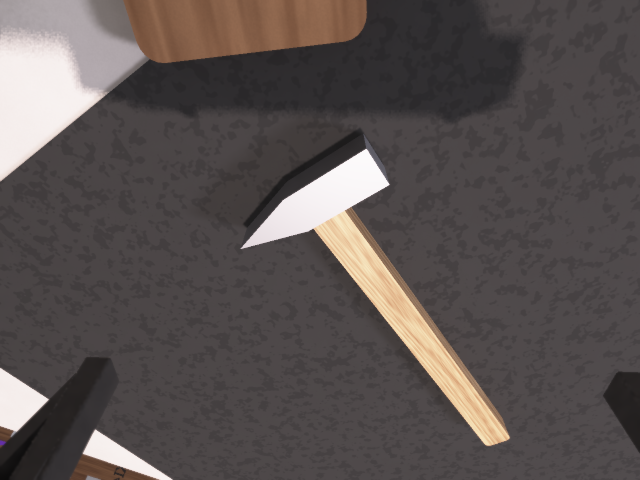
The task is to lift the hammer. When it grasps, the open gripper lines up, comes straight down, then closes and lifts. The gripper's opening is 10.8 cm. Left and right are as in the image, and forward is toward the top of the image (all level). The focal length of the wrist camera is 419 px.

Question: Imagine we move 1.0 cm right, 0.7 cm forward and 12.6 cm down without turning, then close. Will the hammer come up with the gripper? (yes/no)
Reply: no

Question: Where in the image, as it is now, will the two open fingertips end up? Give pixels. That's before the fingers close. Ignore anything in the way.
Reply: (251, 142) and (484, 147)
